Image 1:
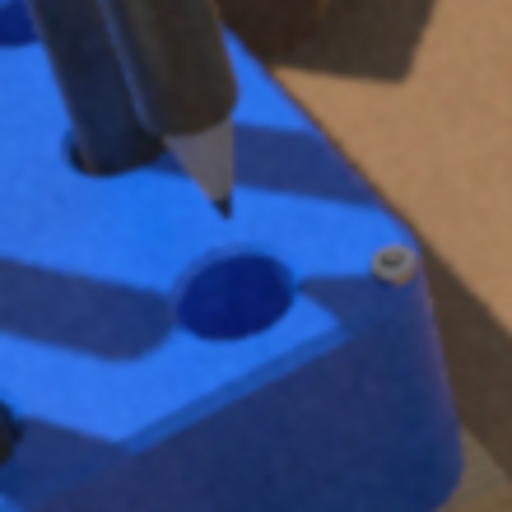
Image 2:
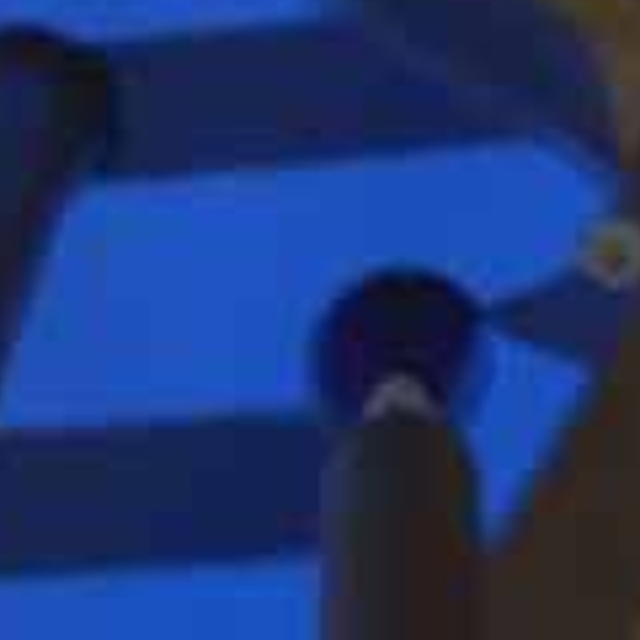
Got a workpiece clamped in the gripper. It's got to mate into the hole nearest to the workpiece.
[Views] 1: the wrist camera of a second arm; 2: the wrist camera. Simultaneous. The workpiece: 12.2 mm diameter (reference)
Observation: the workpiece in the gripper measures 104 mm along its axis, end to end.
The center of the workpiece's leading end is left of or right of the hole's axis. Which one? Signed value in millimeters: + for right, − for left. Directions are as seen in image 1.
1.9
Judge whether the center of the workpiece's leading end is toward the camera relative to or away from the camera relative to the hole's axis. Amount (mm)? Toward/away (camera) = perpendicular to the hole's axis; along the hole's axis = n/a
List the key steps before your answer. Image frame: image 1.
Image 1: leading end at (227, 216), hole at (235, 290)
Image 2: leading end at (397, 371), hole at (407, 366)
Let g be the gap along the axis, d the offset away from image 1's camera, and s the offset to the right in image 1
s ≈ 1.9 mm
In image 1 it looks 9.0 mm out along the axis: 0.74 g + 0.68 d = 9.0
In image 2 it looks 0.4 mm out along the axis: 0.38 g - 0.65 d - 0.66 s = 0.4
Solving: g = 9.4 mm, d = 3.0 mm
So: Away, 3.0 mm
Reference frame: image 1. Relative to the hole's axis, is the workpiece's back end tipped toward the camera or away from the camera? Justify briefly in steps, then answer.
Leading end at (227, 216)
30 mm back along its center line: (167, 33)
If it were straight, that would be at (167, 26)
The difference has a component of 6.7 px toward the camera
At about 4.92 px/mm, that's 6.7 / 4.92 = 1.4 mm
Its back end leans asin(1.4 / 30) = 3° that way, so its leading end points away from the camera
So: Toward
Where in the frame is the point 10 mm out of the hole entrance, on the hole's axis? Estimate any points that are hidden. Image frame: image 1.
(216, 233)
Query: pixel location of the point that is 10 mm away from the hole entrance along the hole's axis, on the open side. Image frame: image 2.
(406, 417)
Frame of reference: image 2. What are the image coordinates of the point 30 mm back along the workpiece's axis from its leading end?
(404, 563)
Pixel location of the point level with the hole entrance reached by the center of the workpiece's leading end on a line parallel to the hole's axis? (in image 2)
(399, 325)
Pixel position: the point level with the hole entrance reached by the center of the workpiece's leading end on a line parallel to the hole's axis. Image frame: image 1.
(244, 270)
